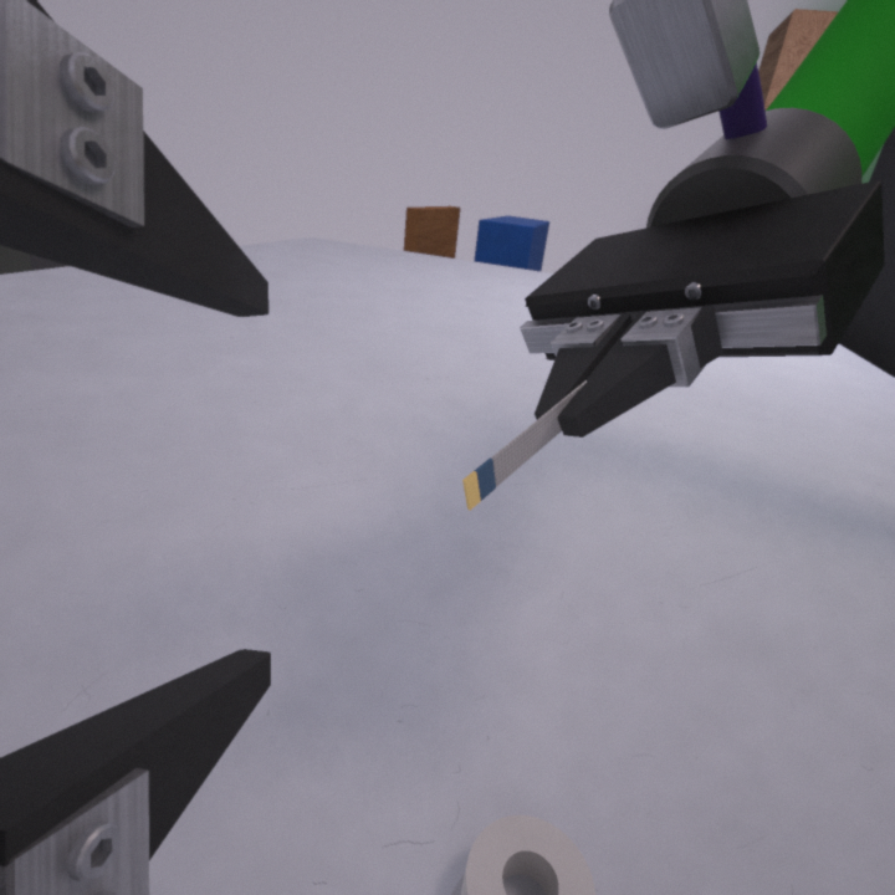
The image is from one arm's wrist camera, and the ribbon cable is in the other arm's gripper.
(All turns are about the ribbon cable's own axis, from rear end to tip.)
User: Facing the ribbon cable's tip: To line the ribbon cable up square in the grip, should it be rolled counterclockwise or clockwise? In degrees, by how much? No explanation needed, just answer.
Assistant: 17.7 deg counterclockwise

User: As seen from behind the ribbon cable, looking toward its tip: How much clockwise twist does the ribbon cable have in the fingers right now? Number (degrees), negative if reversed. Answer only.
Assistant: -17.7

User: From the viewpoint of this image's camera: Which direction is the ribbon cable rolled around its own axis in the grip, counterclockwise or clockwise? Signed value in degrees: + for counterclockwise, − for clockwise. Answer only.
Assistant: -17.7
